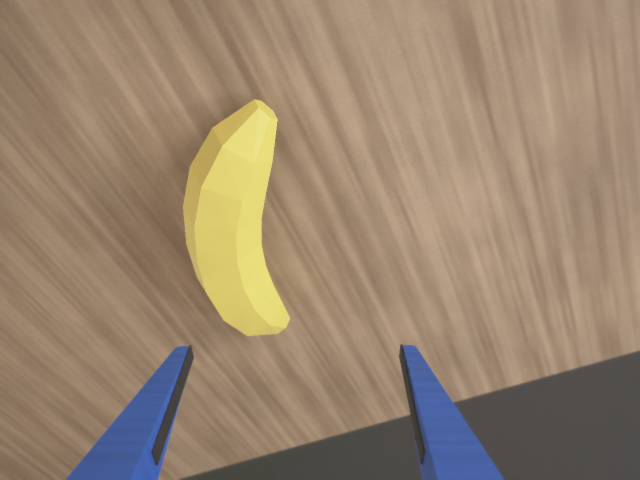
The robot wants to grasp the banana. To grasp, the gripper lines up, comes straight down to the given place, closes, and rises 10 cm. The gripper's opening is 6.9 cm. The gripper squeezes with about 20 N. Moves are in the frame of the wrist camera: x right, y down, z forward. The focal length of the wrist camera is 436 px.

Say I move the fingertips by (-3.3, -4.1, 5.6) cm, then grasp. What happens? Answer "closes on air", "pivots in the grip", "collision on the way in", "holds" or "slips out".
holds

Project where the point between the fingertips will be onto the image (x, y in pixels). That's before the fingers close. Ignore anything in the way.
(230, 231)

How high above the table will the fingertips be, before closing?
0.8 cm
